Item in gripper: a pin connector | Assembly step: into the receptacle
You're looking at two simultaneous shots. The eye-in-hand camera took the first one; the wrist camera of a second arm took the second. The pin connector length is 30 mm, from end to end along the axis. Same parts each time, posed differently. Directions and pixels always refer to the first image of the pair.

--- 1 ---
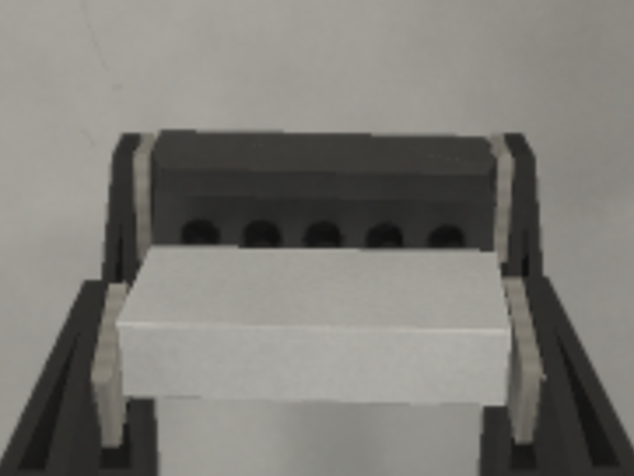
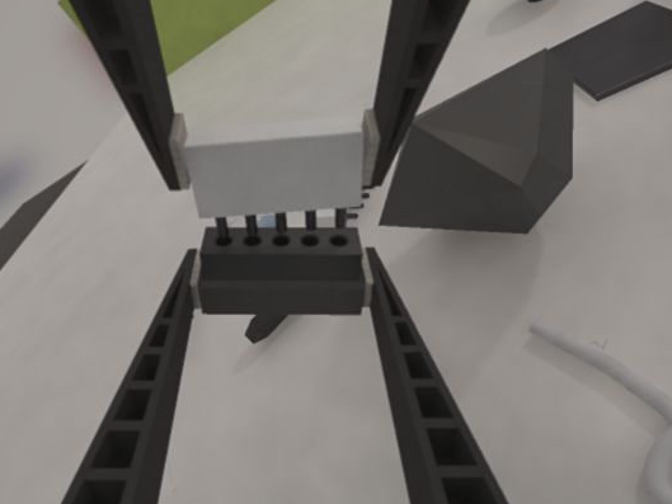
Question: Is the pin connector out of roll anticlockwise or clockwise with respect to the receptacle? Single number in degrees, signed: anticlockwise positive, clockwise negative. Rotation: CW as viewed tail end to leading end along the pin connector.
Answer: 2
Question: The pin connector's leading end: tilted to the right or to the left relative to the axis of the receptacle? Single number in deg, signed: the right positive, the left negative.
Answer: 4
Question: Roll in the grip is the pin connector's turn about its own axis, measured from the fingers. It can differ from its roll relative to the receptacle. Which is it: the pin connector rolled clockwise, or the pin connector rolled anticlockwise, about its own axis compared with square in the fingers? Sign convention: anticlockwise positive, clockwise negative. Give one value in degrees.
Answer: 0
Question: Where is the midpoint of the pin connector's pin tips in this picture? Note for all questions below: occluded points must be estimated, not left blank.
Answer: (325, 252)
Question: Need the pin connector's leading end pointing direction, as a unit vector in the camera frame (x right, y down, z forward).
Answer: [0.08, -0.37, 0.93]

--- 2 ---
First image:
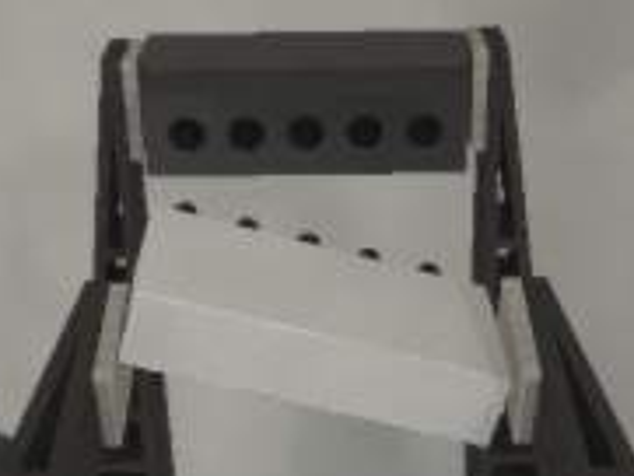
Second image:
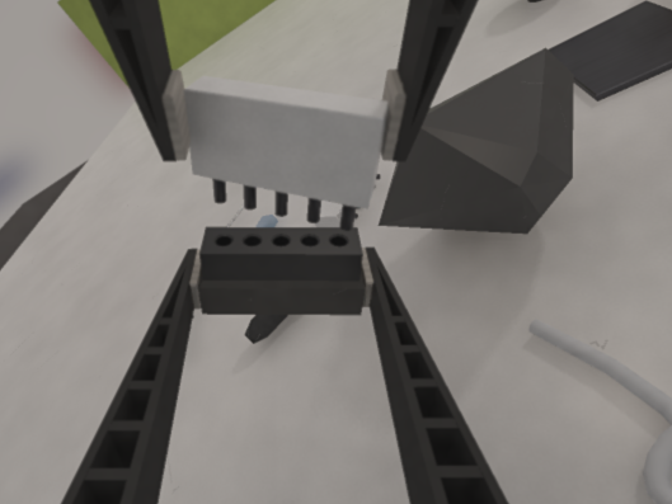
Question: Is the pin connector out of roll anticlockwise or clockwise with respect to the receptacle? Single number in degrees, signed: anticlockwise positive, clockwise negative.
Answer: -17
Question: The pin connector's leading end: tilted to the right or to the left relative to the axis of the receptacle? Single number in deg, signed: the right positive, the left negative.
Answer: -2
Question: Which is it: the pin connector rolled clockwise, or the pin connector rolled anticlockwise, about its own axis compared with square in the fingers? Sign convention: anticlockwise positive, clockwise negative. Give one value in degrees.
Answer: -17
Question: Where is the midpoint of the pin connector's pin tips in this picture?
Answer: (308, 243)
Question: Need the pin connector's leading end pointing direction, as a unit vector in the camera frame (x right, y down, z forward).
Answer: [-0.02, -0.43, 0.90]

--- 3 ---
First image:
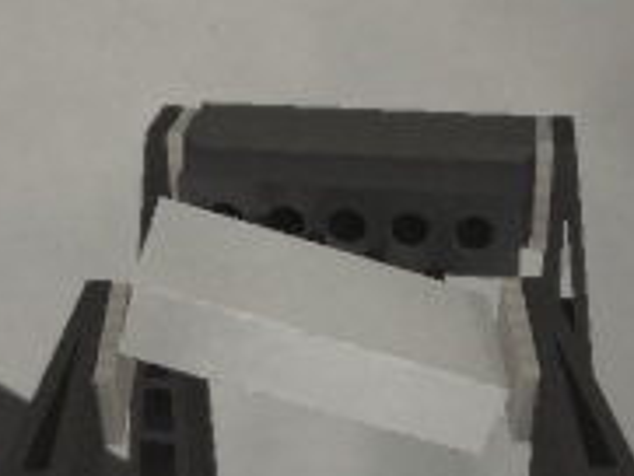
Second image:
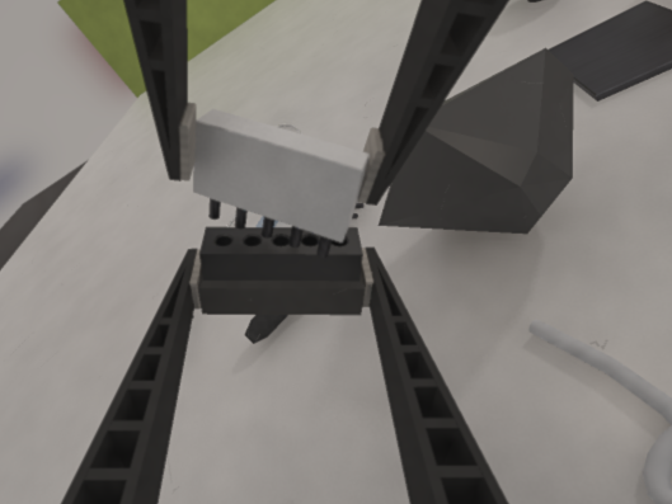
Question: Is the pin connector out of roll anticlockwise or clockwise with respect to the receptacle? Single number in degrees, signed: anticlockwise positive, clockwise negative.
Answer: -20
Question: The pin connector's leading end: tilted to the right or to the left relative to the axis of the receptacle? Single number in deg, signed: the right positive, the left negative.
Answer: -8
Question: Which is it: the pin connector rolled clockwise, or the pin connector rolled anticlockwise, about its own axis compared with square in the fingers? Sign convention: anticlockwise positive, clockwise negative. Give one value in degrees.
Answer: -20
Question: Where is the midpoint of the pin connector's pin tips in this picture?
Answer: (314, 242)
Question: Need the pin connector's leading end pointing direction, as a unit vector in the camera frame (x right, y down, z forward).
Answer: [0.02, -0.44, 0.90]

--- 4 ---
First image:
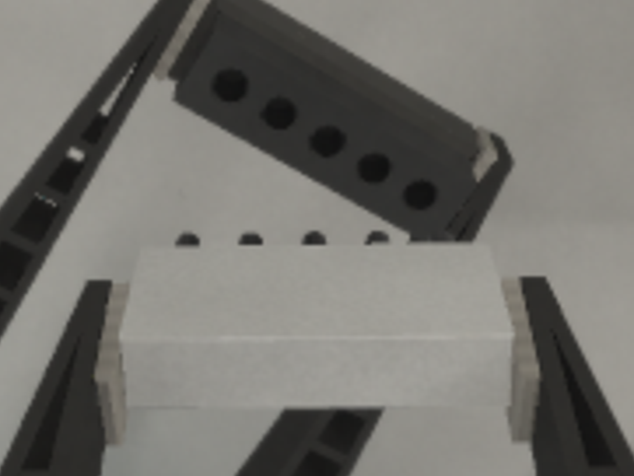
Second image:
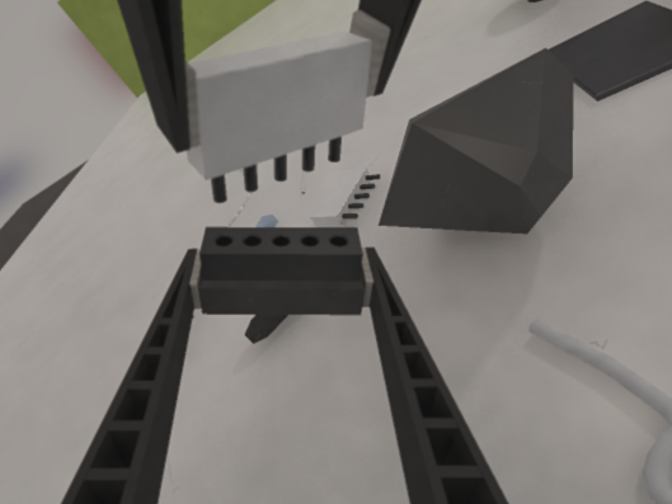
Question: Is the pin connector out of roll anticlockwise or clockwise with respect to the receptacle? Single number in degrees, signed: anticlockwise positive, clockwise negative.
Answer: 33
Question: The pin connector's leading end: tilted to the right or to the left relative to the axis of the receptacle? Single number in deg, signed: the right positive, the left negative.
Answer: 1
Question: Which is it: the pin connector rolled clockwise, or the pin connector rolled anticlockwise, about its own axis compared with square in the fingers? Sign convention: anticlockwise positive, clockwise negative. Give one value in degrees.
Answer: 0
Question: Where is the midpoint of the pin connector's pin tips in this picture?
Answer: (314, 242)
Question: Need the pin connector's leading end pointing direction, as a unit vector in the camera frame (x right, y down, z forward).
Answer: [0.02, -0.44, 0.90]

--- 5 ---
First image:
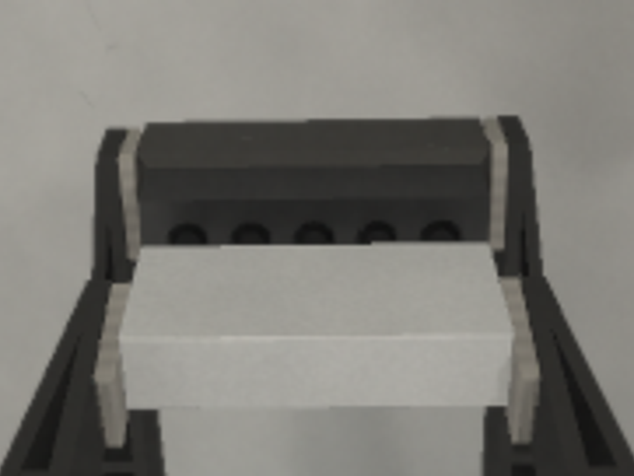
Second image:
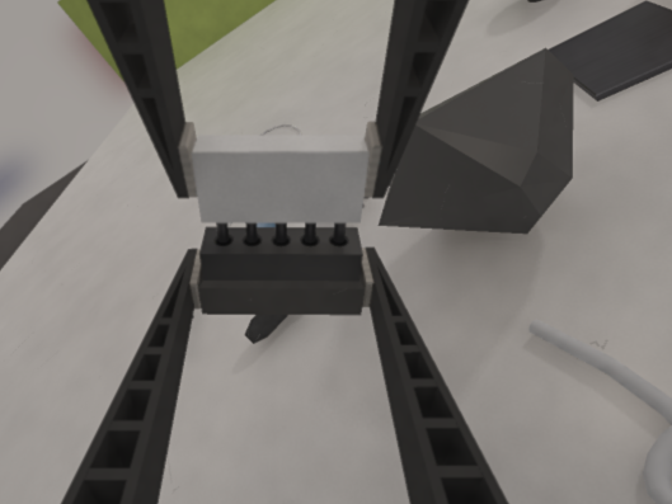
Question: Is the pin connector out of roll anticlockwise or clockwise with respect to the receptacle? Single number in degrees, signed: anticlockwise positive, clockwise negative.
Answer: 0
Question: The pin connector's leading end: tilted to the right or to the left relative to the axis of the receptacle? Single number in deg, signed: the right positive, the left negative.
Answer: 0
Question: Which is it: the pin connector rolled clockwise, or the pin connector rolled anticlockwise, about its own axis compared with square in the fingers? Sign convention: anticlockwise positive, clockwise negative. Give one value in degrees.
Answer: 0
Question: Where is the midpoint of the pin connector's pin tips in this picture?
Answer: (314, 242)
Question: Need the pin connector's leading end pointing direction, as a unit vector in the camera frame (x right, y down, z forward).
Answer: [0.02, -0.44, 0.90]

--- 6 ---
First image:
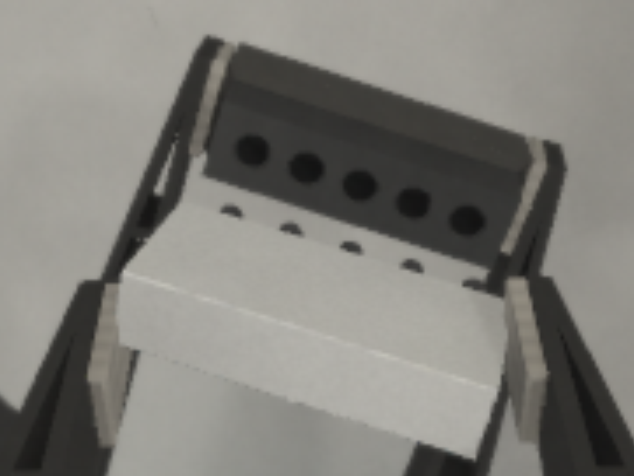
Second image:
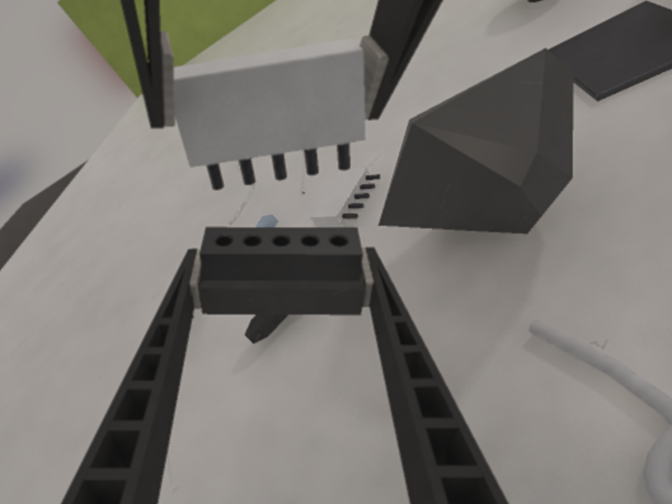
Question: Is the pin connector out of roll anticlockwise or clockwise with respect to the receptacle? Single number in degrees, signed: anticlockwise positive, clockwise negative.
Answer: 5
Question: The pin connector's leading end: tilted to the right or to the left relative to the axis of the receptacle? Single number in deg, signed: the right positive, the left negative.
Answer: 7
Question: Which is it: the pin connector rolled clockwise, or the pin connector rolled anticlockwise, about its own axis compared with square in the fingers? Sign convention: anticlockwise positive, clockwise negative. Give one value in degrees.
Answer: -14
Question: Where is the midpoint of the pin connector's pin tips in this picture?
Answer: (350, 252)
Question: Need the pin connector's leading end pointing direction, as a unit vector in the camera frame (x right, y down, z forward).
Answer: [0.24, -0.37, 0.90]
